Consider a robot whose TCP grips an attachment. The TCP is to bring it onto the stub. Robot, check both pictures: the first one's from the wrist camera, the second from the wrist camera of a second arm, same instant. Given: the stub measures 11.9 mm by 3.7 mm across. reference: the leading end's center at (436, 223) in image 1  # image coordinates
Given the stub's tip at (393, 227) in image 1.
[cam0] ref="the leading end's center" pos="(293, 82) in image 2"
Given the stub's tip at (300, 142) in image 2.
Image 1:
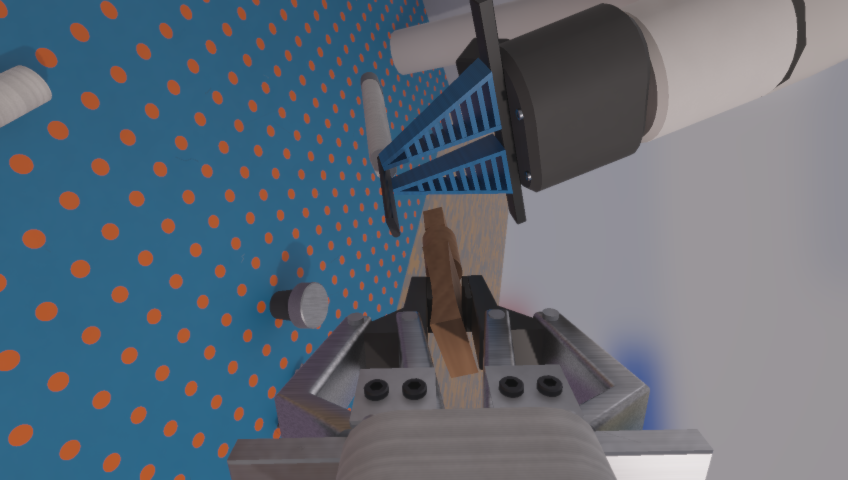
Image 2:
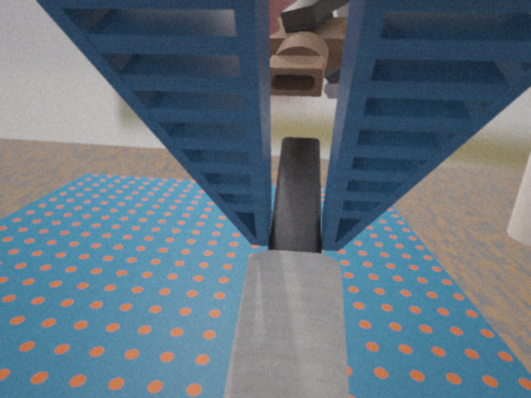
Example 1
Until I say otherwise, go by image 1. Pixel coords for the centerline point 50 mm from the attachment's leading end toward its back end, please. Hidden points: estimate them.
(450, 315)
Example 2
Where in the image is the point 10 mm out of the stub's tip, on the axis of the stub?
(395, 243)
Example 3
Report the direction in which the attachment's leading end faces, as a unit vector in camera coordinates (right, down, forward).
[-0.07, -0.64, 0.76]
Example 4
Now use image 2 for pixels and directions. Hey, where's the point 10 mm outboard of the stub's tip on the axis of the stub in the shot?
(301, 126)
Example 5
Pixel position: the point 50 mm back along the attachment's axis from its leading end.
(308, 37)
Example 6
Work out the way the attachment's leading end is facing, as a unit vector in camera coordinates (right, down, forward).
[-0.18, 0.61, -0.77]
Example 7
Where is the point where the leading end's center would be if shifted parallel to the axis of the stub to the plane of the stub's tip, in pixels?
(292, 86)
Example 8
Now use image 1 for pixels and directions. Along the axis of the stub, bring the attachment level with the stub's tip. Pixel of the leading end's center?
(435, 219)
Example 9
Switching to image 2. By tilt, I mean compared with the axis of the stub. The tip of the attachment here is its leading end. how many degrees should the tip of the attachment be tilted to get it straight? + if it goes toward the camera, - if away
-3°
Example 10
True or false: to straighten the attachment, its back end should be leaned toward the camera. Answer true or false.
true
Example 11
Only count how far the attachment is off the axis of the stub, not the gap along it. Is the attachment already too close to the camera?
Yes
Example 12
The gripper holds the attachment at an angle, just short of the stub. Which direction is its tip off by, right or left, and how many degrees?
Left, 5 degrees
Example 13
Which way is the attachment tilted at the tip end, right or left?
Left
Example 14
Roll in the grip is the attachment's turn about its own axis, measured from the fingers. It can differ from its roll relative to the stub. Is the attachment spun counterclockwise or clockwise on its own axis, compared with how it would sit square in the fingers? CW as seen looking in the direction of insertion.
counterclockwise
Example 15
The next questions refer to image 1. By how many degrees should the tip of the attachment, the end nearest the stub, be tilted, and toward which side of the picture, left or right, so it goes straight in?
4° to the left
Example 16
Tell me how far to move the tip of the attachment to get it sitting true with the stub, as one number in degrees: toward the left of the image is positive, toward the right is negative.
4°
